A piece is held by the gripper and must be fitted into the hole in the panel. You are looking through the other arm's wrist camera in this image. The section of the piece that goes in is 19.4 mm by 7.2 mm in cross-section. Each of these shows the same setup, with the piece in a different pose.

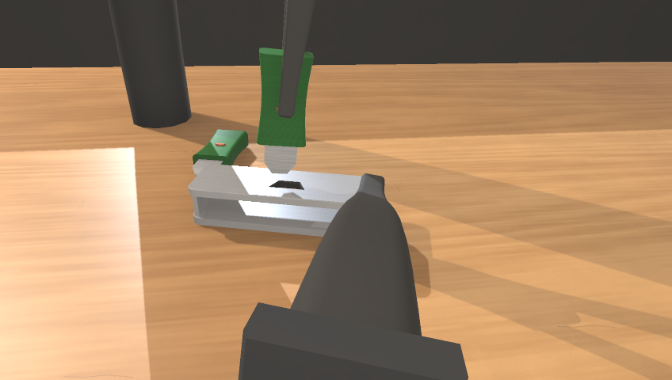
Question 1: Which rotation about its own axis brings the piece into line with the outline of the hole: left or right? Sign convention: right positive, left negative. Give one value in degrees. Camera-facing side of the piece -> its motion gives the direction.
-14
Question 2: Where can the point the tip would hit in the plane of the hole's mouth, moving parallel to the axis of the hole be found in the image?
(279, 182)
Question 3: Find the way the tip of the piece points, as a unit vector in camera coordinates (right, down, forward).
[-0.12, 0.87, 0.48]

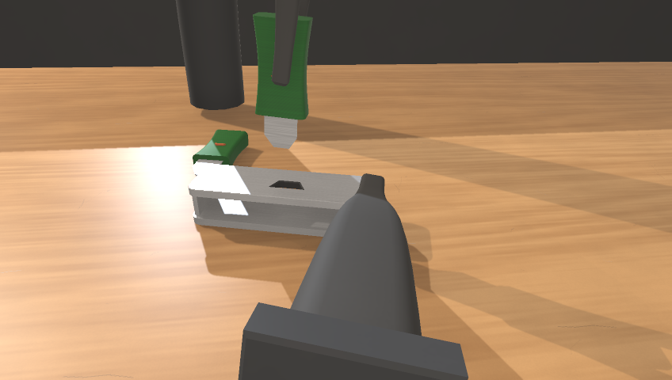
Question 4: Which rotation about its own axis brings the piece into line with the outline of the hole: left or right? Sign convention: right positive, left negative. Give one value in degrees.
+1
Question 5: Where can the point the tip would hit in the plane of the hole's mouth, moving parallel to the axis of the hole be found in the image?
(283, 185)
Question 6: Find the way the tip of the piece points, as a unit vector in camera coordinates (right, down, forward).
[-0.07, 0.86, 0.50]

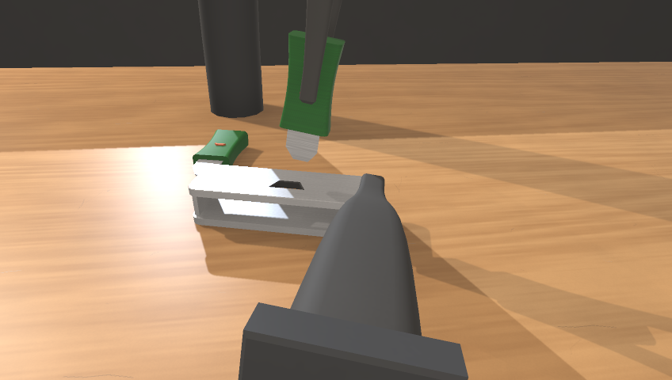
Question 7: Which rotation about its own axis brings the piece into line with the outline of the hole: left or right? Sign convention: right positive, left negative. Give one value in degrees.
+2
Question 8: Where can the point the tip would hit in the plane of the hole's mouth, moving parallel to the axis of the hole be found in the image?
(301, 182)
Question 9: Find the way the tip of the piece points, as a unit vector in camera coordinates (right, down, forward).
[-0.16, 0.85, 0.51]

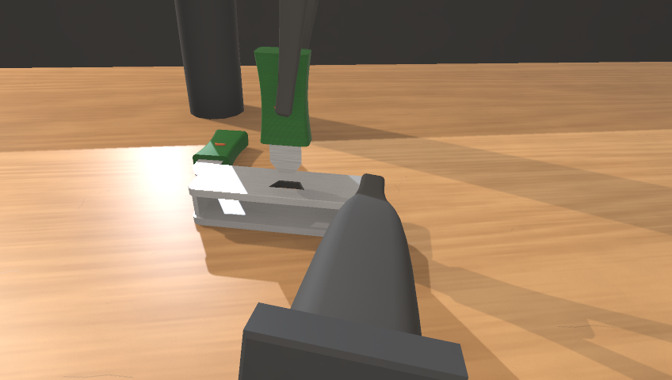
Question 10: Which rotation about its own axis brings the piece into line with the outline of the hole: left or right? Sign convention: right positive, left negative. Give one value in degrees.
0
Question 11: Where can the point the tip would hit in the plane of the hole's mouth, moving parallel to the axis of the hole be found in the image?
(288, 184)
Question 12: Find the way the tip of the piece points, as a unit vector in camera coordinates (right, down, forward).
[-0.02, 0.87, 0.50]
